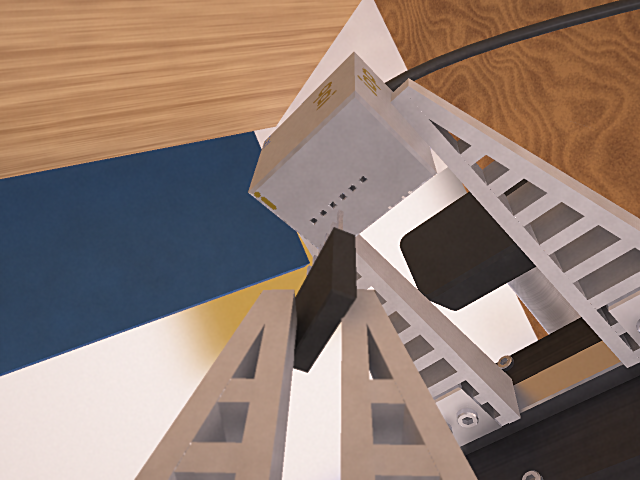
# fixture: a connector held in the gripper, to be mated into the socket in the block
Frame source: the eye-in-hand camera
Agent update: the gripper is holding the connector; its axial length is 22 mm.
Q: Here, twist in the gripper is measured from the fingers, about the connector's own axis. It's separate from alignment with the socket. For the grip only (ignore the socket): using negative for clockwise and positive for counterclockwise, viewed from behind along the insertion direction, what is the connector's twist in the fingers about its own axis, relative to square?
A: -26°
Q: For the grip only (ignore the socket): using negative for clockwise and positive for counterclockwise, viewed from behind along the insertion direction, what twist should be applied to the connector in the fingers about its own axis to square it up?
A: 26°
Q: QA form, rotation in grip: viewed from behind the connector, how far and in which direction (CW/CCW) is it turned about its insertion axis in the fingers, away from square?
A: 26° CW
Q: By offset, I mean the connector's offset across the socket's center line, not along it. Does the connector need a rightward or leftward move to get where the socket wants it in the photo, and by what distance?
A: Rightward, 2 mm
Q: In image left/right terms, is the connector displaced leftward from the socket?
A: Yes
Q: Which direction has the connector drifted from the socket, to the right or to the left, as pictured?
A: It has drifted to the left.
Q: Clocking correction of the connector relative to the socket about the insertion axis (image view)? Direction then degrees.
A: CW 21 deg
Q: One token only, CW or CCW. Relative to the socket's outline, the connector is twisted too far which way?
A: CCW
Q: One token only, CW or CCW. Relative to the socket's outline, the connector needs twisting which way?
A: CW
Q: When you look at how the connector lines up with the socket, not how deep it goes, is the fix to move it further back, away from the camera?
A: No
